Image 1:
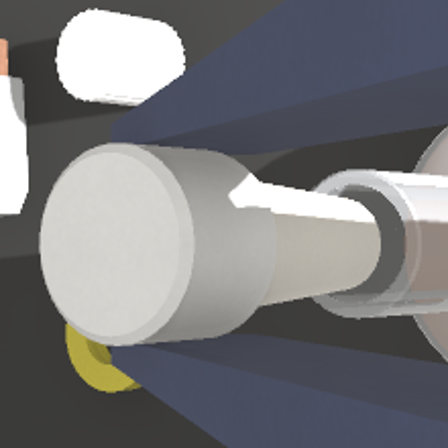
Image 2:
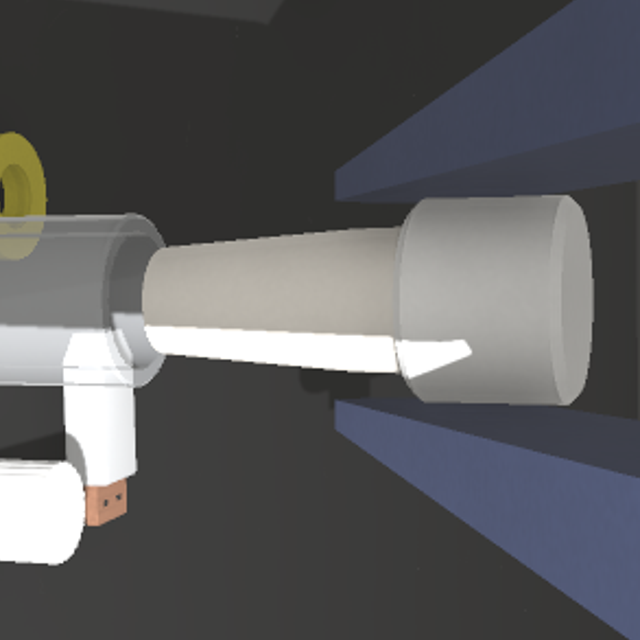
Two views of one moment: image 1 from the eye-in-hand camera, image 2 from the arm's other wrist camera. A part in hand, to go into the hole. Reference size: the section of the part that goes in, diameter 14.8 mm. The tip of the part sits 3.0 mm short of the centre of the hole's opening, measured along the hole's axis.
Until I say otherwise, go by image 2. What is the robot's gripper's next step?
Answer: It's lined up and straight, so push it straight in.
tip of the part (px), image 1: (340, 244)
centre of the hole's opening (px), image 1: (352, 243)
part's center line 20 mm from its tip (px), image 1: (247, 244)
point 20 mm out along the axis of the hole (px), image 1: (263, 243)
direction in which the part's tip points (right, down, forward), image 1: [0.67, 0.00, 0.75]
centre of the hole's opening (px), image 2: (140, 300)
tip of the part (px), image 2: (165, 300)
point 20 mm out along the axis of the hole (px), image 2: (312, 300)
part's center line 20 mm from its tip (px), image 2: (339, 300)
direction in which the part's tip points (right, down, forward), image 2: [-0.94, 0.00, 0.34]
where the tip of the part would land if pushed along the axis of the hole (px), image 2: (140, 300)
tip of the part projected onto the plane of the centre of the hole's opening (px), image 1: (352, 244)
